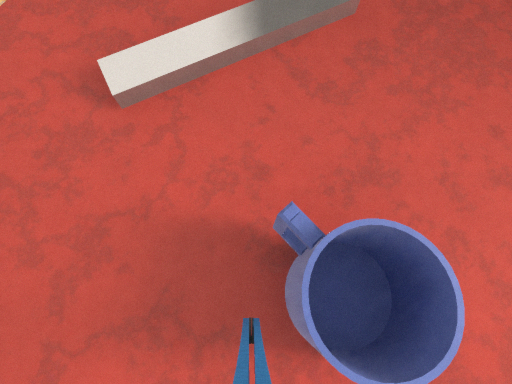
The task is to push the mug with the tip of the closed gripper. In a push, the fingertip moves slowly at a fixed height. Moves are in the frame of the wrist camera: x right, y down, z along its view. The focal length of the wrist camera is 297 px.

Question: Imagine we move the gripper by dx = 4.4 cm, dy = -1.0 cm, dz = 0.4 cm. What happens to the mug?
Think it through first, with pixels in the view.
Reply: The push goes from [251, 320] to [328, 299].
In the view, it goes mostly right.
The center of mass is at [346, 288]. Projected to the push's height, it's at [358, 288].
The push's line passes through the center of mass.
Pushing right, through the center of mass, slides it with almost no turn.
Answer: It slides along with almost no turn.
